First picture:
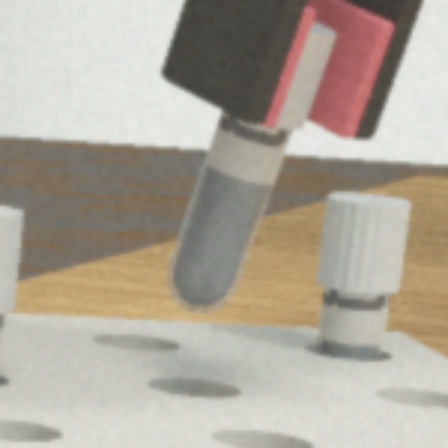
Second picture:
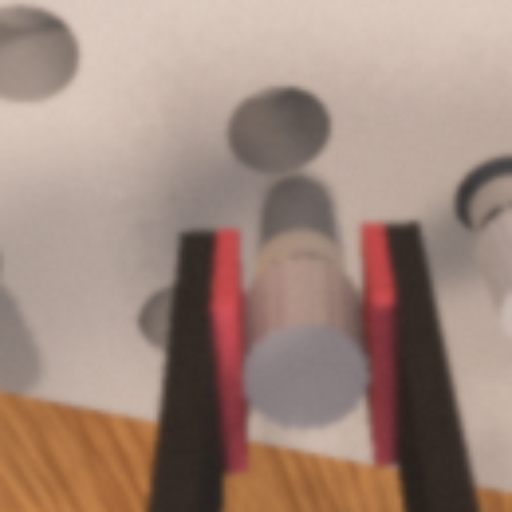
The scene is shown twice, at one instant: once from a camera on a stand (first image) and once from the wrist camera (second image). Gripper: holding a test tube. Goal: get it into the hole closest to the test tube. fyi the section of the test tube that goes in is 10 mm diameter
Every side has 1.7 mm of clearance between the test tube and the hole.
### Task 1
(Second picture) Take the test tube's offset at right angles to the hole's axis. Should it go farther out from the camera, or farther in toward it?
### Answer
Farther in toward the camera, 2 mm.
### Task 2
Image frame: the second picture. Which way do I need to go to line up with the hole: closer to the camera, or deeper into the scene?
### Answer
Closer to the camera.
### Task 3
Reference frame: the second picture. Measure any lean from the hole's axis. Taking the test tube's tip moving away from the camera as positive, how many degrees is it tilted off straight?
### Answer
12°
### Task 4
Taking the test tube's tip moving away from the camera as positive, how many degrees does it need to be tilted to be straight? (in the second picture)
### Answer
-12°
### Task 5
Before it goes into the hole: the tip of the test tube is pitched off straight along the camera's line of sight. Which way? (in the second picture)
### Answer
Away from the lens
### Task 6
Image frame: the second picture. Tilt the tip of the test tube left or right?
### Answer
Left
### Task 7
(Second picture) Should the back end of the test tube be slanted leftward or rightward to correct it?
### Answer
It should be slanted rightward.
